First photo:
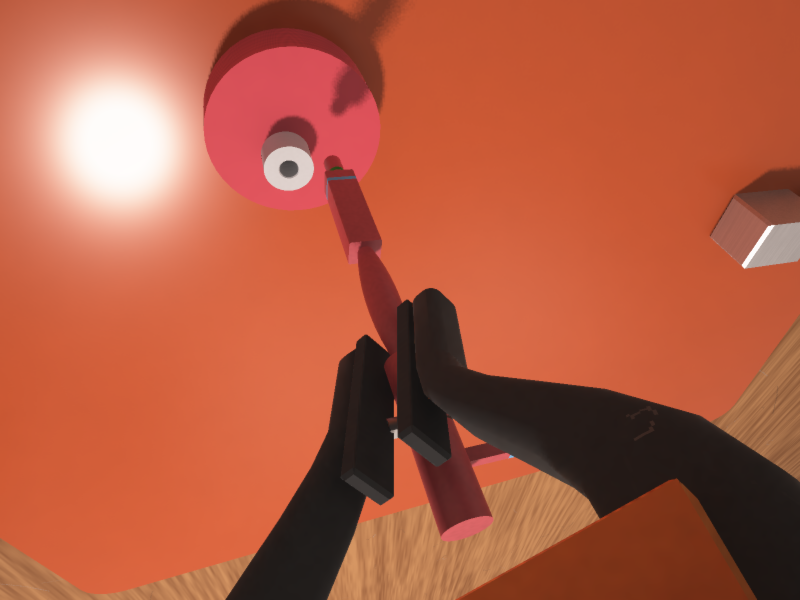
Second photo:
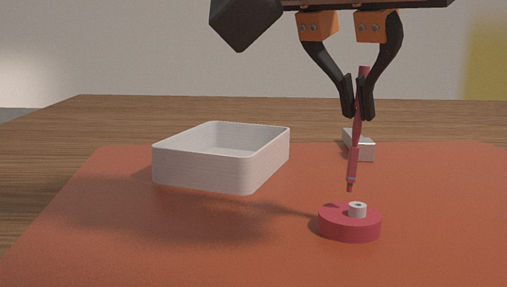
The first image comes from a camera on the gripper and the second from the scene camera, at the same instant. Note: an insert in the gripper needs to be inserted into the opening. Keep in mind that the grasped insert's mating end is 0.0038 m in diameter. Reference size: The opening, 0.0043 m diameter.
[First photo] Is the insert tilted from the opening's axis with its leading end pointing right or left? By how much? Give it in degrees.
1° left
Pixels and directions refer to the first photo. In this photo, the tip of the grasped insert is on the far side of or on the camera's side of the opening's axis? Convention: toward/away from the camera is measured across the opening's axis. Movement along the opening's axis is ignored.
camera's side
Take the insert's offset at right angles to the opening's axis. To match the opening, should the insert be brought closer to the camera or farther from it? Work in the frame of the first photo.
Farther
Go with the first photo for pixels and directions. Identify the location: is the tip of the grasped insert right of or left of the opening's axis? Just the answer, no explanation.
right
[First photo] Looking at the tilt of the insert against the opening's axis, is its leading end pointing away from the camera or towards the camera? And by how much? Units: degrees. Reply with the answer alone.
3° towards
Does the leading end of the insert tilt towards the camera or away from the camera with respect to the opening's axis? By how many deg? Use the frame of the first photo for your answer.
3° towards
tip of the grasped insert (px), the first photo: [331, 162]
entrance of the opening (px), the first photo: [289, 169]
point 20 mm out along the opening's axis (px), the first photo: [300, 219]
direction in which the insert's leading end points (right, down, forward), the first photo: [-0.29, -0.72, 0.64]
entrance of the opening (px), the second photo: [357, 204]
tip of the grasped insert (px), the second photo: [349, 191]
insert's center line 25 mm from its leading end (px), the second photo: [353, 154]
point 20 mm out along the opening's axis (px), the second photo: [360, 174]
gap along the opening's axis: 5.5 mm
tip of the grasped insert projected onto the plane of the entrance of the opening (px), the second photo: [348, 199]
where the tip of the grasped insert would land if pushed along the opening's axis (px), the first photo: [327, 150]
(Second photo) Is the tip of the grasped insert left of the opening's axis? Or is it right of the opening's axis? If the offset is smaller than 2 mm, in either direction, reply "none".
left
